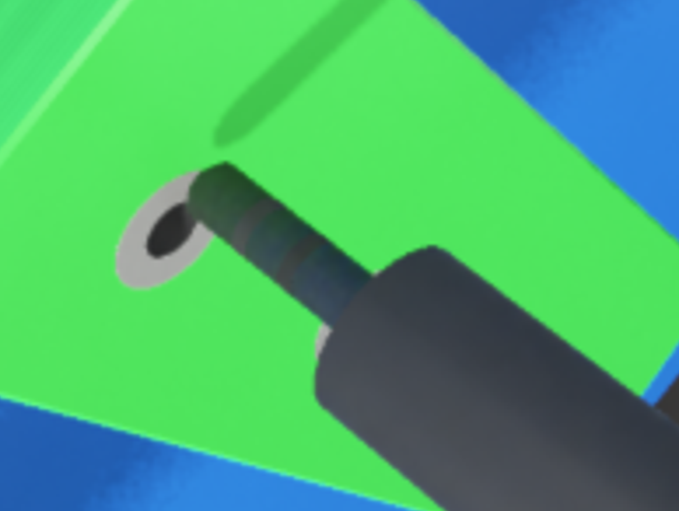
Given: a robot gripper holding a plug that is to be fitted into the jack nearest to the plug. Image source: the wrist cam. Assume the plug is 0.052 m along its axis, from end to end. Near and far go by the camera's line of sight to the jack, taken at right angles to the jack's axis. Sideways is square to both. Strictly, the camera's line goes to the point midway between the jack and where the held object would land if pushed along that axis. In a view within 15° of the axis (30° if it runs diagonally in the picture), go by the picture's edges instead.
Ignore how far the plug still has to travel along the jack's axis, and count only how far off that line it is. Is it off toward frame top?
Yes

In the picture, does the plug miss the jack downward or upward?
It misses upward in the picture.

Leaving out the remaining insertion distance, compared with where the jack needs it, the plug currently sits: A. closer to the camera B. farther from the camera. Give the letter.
A

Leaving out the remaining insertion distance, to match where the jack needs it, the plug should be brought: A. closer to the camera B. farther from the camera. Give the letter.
B

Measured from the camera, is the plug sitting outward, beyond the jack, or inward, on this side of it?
Inward
